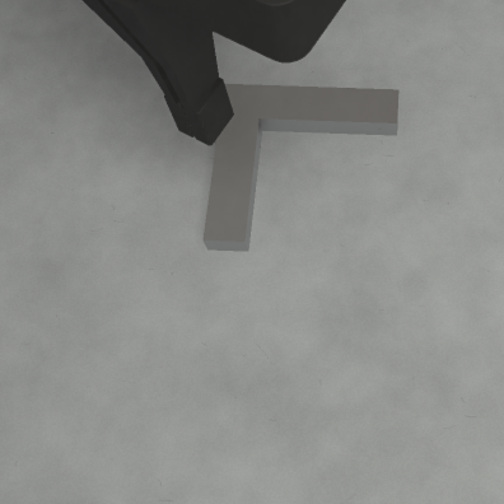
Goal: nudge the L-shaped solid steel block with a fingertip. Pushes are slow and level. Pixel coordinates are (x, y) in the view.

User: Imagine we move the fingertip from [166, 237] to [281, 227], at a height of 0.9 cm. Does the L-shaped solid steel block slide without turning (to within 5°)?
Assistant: No
